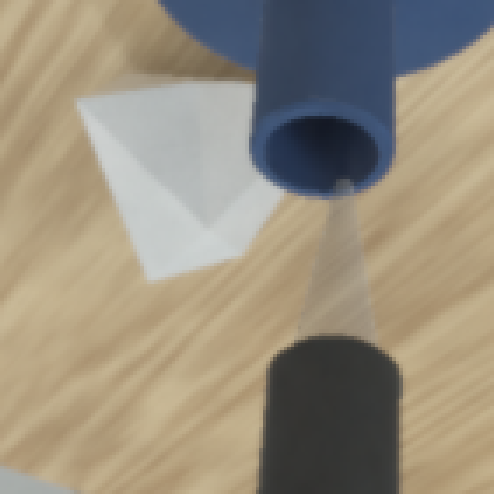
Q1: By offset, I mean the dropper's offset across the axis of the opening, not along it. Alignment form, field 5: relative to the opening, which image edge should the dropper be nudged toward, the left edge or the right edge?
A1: Left edge
